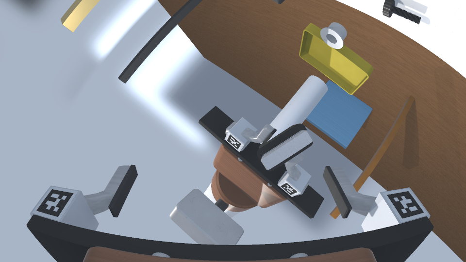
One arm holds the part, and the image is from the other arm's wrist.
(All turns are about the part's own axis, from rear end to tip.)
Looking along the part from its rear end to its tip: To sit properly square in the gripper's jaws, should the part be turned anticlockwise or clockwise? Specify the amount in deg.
Clockwise, 16.9°
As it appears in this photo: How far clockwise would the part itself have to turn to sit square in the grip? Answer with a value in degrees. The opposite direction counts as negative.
-16.9
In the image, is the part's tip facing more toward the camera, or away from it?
Toward
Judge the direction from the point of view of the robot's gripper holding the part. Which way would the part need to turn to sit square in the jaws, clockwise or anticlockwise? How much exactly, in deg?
Clockwise, 16.9°
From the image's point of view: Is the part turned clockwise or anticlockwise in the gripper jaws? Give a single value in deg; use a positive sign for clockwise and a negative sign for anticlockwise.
16.9
